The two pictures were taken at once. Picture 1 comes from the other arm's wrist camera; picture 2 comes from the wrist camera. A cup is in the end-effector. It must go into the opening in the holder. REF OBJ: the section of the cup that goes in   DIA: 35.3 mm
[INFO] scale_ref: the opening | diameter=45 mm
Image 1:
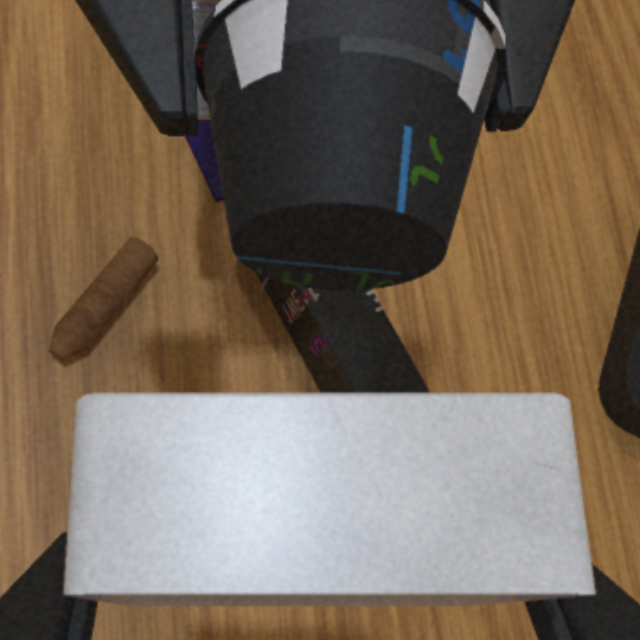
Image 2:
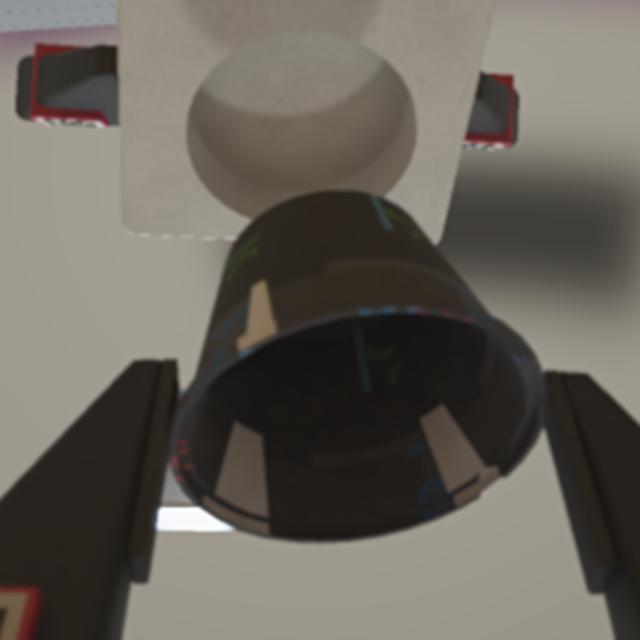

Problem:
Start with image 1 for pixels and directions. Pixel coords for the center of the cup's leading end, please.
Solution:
(337, 252)
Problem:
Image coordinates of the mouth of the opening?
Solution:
(317, 437)
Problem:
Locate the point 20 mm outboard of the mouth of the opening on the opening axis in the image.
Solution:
(313, 323)
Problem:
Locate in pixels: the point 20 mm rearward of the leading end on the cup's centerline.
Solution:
(342, 144)
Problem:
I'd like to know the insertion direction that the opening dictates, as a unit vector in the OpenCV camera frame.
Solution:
[0.00, 0.95, -0.31]
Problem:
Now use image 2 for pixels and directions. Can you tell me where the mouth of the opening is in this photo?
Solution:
(302, 137)
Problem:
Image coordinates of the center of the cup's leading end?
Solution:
(326, 269)
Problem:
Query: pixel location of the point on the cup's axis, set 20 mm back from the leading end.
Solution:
(345, 360)
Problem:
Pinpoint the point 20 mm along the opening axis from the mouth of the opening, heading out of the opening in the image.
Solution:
(308, 198)
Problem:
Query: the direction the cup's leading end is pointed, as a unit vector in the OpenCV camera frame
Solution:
[-0.14, -0.61, 0.78]
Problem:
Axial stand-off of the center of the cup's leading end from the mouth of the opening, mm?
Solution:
29.6 mm
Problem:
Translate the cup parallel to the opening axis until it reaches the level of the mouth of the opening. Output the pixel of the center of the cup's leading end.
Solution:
(315, 172)
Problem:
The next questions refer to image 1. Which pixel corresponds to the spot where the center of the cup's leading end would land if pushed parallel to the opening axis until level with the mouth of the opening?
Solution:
(344, 425)
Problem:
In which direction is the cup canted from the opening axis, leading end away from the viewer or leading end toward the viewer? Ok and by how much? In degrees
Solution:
2.6 degrees away
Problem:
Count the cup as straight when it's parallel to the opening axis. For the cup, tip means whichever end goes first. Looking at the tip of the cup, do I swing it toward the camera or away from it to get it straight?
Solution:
Toward
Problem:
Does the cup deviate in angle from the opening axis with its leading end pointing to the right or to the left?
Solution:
left
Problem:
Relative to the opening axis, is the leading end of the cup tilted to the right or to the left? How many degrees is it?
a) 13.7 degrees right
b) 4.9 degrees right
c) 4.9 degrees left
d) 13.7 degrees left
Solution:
c
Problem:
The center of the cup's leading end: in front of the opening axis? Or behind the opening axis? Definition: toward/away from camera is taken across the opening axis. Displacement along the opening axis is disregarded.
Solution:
in front
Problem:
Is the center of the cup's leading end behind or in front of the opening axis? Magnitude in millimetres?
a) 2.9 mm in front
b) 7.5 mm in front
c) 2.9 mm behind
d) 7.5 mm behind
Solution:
b
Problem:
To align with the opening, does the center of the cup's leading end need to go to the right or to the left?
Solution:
left
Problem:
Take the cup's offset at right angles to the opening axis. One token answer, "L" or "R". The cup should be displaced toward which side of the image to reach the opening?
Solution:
L
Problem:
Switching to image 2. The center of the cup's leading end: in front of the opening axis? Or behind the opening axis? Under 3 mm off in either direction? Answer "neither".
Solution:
behind
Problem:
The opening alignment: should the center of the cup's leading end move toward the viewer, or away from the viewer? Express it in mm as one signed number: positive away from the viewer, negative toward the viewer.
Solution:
-8.5
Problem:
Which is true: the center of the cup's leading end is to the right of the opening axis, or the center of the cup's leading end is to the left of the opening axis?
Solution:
right
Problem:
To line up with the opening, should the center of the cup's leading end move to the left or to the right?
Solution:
left
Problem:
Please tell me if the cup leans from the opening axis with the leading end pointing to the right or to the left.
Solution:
left
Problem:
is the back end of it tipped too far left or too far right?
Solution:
right
